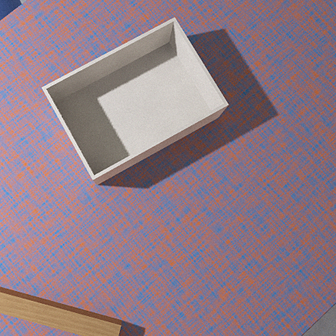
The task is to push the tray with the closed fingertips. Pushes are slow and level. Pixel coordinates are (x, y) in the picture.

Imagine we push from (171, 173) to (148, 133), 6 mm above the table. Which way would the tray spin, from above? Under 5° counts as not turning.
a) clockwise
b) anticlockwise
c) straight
c

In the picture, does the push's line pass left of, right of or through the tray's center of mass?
Through it

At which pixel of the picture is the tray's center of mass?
(134, 105)

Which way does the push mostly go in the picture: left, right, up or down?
up
